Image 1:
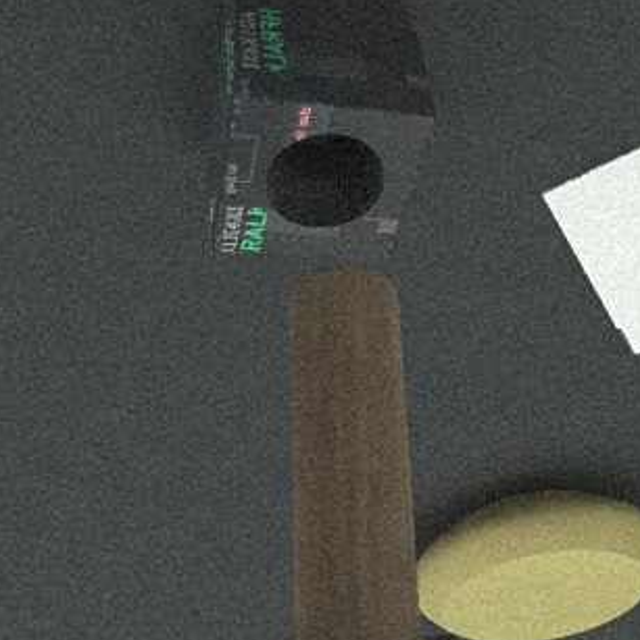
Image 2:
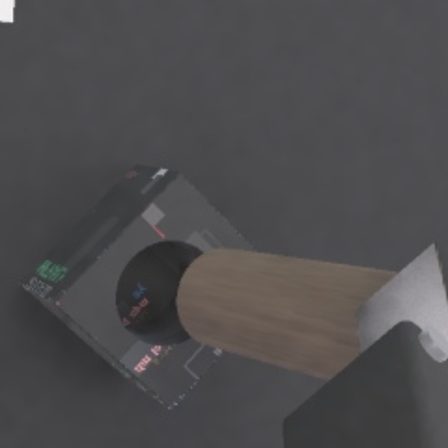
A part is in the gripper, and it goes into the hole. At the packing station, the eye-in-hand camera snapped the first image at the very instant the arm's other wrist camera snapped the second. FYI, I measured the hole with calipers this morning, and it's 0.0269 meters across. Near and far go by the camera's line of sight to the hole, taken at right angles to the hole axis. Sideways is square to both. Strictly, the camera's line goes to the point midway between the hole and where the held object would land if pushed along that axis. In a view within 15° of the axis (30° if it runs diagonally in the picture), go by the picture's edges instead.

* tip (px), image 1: (344, 296)
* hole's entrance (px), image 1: (325, 183)
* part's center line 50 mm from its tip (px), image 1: (353, 510)
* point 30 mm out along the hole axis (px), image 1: (338, 283)
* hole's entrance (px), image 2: (168, 293)
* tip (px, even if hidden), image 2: (219, 296)
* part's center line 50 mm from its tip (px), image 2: (345, 323)
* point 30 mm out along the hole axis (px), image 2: (214, 313)
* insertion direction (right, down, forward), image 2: [-0.55, -0.05, 0.83]
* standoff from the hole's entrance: 30 mm
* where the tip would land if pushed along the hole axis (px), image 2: (173, 277)
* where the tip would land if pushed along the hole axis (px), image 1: (330, 195)

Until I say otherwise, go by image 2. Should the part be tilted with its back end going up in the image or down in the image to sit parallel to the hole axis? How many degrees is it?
down, 5°

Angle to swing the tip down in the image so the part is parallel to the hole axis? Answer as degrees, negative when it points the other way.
-5

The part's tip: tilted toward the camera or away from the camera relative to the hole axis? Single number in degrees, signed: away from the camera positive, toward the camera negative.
-5

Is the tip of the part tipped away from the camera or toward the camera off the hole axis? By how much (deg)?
toward, 5°

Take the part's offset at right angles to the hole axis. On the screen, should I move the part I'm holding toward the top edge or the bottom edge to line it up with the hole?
bottom

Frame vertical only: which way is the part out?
Toward the top

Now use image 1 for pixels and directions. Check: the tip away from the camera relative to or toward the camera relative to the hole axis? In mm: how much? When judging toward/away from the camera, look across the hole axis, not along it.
away, 4 mm

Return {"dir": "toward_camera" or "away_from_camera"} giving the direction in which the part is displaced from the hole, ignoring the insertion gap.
{"dir": "away_from_camera"}
